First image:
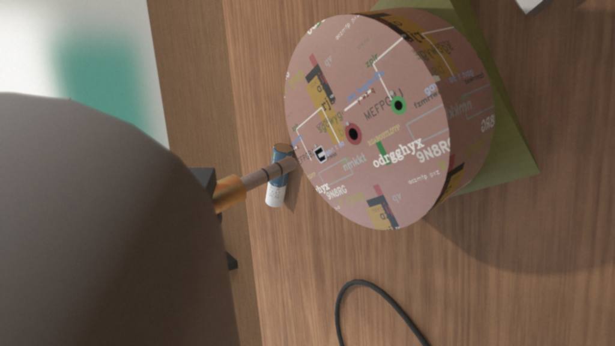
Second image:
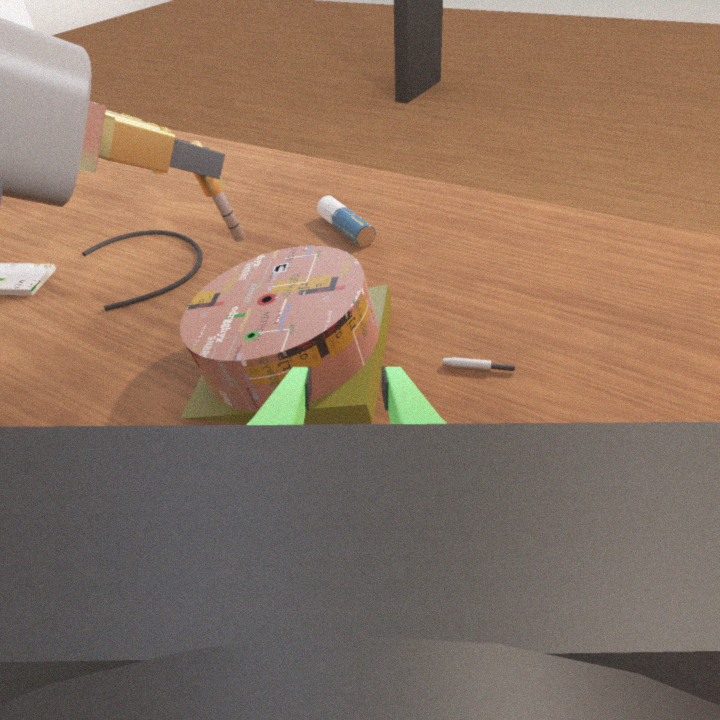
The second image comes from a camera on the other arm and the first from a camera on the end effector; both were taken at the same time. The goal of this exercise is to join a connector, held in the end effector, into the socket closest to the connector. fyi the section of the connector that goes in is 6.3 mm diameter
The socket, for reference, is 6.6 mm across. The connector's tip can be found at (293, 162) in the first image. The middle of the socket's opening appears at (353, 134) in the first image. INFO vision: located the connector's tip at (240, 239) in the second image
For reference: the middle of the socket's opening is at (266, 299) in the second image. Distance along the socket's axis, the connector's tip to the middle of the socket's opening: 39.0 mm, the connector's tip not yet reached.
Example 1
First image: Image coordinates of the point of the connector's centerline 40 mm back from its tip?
(216, 197)
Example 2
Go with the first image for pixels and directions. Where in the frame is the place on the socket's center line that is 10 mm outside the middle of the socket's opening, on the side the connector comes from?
(339, 139)
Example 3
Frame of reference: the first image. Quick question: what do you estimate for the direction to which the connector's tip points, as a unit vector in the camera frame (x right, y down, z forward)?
[0.71, -0.36, 0.61]
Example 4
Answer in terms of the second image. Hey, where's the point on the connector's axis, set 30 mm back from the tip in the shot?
(215, 190)
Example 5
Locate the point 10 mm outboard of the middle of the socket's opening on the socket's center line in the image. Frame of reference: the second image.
(260, 285)
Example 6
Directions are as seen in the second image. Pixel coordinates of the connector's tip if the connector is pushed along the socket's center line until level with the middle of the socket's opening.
(265, 298)
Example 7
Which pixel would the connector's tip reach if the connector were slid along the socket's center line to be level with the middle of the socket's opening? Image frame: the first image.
(352, 137)
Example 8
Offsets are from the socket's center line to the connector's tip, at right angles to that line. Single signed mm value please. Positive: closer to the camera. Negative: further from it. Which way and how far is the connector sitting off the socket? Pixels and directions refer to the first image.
-1.1
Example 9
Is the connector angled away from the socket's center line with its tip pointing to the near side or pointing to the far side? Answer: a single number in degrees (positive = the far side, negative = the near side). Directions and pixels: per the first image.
5
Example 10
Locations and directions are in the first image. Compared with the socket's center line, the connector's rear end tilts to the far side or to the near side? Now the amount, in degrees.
Near side, 5°
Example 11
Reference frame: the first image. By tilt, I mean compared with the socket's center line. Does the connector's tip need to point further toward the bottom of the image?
Yes
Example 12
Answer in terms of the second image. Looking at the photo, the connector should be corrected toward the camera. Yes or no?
Yes
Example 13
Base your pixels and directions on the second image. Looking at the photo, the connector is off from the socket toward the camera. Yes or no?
No
